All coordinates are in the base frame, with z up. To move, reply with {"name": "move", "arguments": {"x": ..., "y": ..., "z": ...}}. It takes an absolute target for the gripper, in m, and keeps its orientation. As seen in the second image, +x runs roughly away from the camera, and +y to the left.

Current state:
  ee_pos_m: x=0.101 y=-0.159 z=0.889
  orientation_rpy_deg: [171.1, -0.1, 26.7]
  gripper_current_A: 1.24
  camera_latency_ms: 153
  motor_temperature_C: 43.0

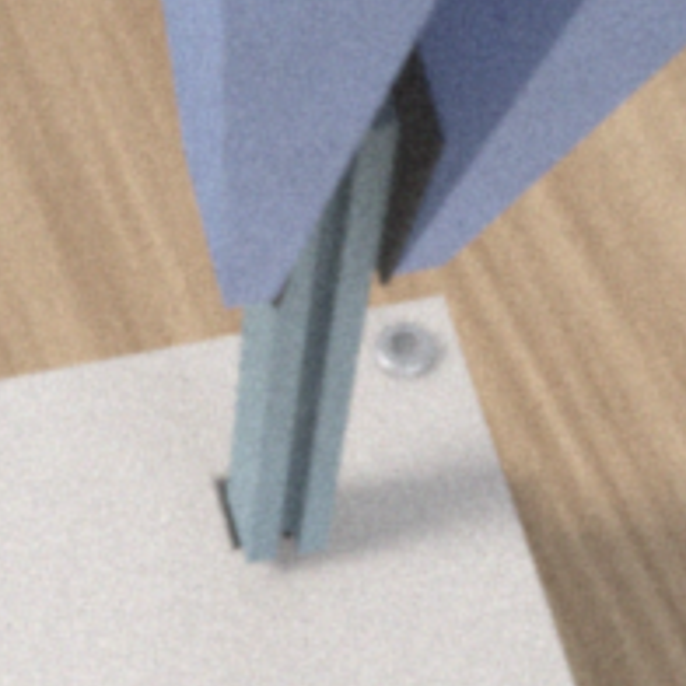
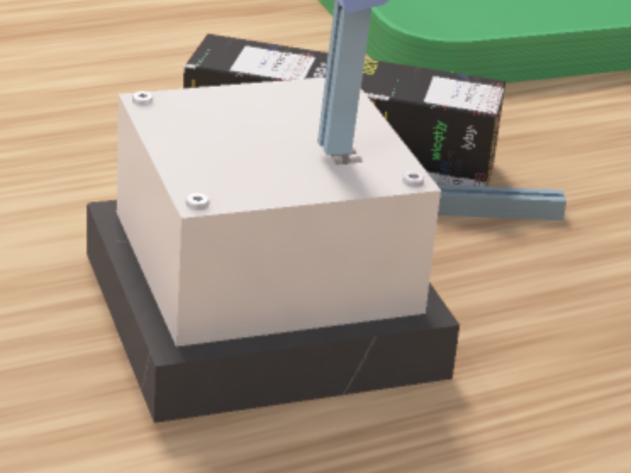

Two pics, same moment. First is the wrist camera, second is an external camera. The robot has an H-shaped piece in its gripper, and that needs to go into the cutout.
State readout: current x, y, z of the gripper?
x=0.101 y=-0.159 z=0.889

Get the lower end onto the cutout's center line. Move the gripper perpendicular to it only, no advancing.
{"name": "move", "arguments": {"x": 0.102, "y": -0.162, "z": 0.889}}
